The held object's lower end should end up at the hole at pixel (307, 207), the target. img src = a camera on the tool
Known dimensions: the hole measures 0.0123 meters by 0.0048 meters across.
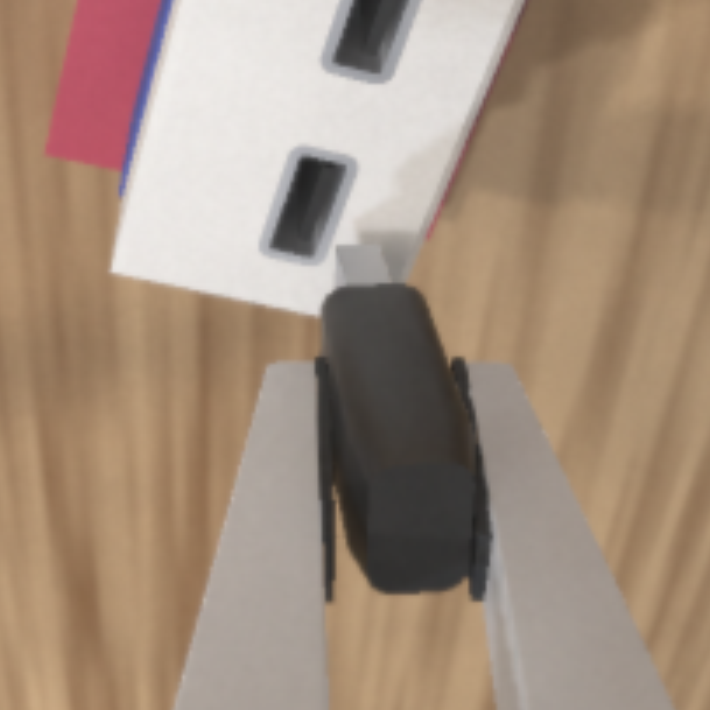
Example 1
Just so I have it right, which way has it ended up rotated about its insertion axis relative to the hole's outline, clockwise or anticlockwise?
Anticlockwise

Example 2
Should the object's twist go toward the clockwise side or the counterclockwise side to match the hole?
clockwise

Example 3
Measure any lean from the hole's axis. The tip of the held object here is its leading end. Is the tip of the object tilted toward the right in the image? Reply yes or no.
no

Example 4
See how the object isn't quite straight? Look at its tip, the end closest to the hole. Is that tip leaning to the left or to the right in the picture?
Left

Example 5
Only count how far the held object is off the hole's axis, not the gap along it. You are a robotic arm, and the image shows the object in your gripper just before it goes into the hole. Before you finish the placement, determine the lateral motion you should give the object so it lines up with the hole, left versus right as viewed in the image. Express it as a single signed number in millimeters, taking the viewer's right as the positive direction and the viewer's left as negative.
-4.8 mm

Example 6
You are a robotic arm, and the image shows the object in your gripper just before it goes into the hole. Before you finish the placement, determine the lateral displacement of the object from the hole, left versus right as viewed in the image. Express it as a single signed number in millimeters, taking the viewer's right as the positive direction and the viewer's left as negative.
+4.8 mm

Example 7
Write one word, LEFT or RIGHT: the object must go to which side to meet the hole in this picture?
LEFT

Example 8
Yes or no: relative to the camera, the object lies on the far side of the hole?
Yes

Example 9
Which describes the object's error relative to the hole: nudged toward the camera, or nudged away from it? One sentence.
It's nudged away from the camera.

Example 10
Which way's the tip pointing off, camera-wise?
Away from the camera.

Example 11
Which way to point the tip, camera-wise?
Toward the camera.

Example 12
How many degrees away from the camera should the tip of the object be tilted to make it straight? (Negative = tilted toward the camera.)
-16°
